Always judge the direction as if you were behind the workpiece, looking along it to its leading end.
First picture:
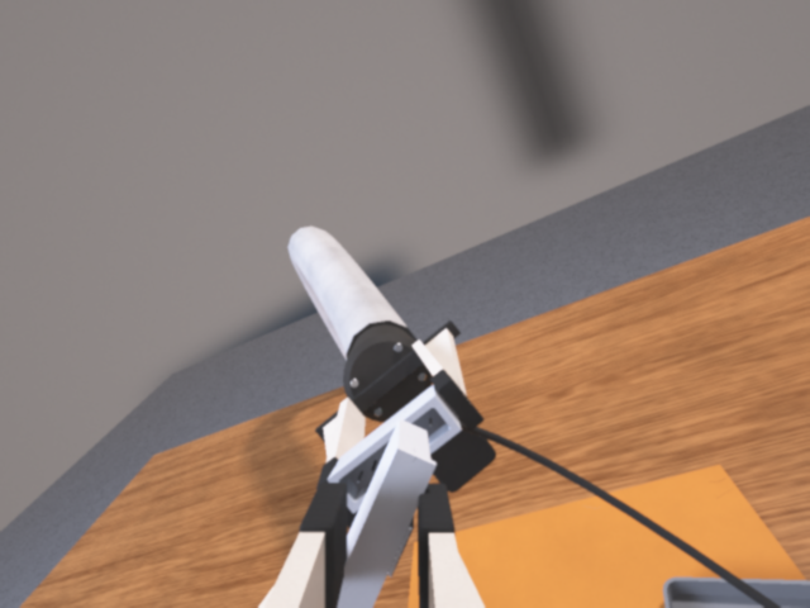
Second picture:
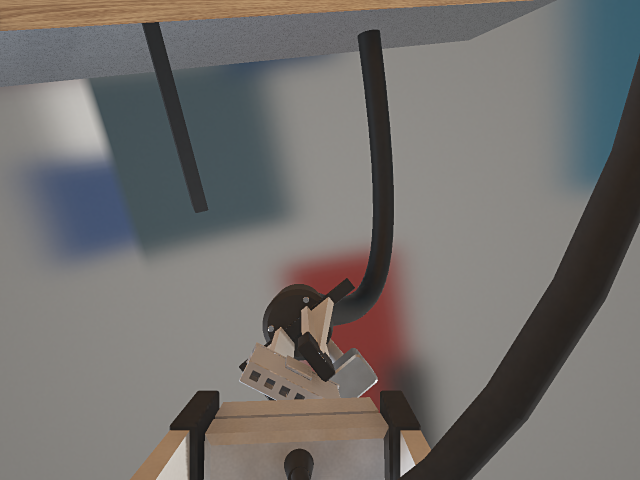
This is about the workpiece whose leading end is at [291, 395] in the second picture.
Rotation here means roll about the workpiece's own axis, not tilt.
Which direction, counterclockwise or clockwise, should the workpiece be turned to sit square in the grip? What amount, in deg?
Counterclockwise, 23.7 degrees
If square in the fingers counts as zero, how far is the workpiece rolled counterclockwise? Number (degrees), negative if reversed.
-23.7
